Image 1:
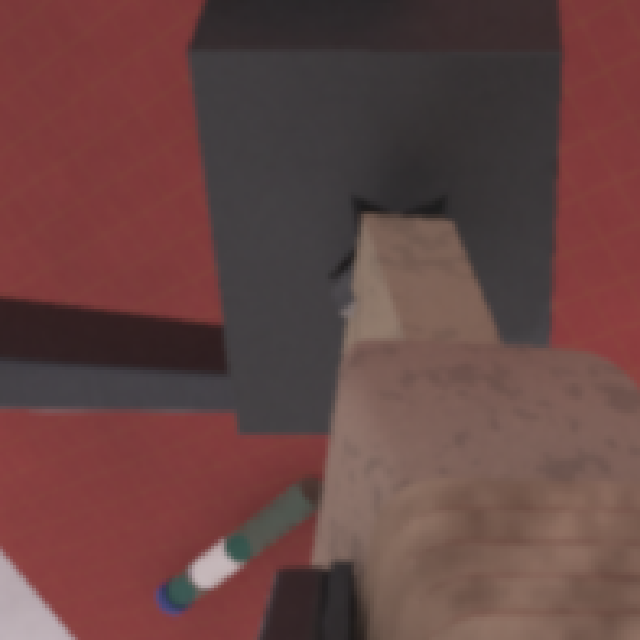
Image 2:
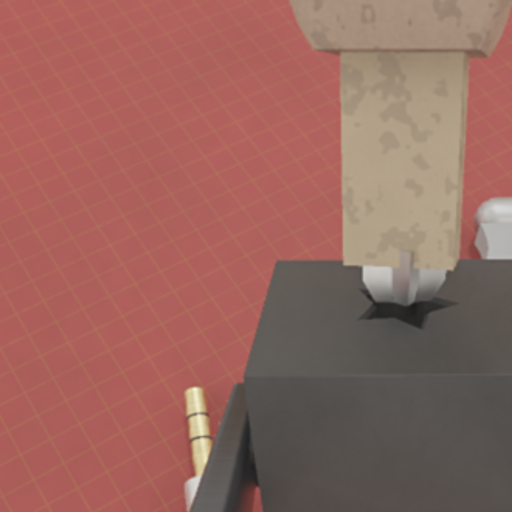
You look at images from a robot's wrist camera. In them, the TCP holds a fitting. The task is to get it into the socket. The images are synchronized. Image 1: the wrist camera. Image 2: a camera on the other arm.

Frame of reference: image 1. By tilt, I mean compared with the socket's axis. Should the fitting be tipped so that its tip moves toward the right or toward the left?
Its tip should move toward the right.
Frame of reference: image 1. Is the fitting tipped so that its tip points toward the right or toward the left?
Its tip points toward the left.
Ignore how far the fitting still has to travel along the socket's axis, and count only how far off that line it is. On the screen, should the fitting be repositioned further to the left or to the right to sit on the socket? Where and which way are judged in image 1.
It should be repositioned further to the right.
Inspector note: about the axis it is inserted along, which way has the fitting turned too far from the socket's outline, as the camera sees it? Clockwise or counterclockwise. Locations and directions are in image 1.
clockwise
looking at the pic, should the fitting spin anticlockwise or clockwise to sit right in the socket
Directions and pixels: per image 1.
anticlockwise
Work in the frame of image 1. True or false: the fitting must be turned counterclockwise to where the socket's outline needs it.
True
